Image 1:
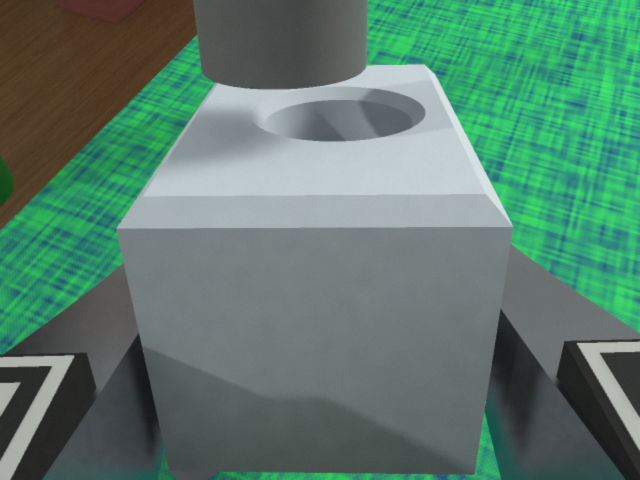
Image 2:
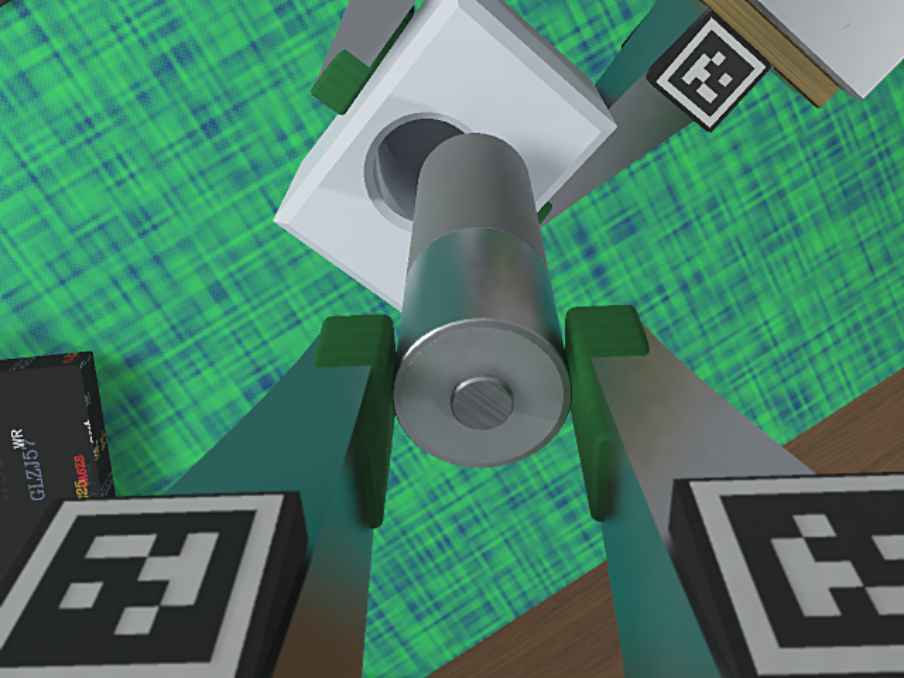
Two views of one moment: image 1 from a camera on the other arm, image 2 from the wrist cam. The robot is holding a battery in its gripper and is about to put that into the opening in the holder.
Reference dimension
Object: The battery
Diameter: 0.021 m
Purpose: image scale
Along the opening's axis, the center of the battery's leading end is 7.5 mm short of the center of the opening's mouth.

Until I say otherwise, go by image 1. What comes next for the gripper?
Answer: Shift the battery 7.0 mm right and 5.7 mm away from the camera. Then guide it straight in.
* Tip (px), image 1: (284, 68)
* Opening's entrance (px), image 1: (337, 110)
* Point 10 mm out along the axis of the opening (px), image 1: (336, 38)
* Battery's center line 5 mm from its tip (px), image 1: (282, 28)
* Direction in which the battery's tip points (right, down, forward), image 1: [0.02, 0.87, 0.50]
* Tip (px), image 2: (474, 187)
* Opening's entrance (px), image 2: (427, 175)
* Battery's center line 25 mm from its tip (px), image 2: (476, 241)
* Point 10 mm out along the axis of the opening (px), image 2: (425, 193)
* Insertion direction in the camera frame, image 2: [0.01, -0.51, 0.86]
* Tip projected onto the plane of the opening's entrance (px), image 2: (473, 173)
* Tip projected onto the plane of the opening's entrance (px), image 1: (287, 125)
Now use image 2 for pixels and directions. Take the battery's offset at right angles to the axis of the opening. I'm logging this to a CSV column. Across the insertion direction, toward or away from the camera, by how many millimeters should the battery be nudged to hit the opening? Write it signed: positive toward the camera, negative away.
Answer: -0.6
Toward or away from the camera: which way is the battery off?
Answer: Toward the camera
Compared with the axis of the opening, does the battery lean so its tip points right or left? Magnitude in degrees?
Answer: 0°
